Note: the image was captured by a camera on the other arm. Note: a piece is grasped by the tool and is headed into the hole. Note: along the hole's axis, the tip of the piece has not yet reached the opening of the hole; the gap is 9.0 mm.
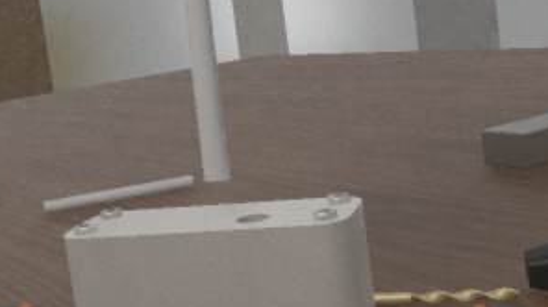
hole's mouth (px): (252, 218)
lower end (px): (217, 181)
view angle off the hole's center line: 76.8 degrees
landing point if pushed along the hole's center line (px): (223, 219)

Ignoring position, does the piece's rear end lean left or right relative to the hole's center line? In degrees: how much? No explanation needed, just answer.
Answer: right, 1.3 degrees

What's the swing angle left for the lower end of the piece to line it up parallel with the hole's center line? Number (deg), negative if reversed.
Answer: -1.3

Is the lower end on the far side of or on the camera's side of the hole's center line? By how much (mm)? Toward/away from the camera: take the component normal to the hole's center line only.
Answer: far side, 3 mm

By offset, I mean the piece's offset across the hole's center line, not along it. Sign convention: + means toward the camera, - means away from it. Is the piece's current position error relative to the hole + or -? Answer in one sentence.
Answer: The error is -.

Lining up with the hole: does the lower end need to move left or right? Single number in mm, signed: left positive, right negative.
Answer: -7

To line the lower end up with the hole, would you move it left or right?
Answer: right

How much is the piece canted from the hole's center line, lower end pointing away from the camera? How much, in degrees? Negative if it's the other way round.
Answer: -8.2

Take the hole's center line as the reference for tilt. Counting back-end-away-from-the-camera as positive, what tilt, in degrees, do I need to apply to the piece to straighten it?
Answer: -8.2 degrees
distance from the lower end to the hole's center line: 7 mm
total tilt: 8.3 degrees
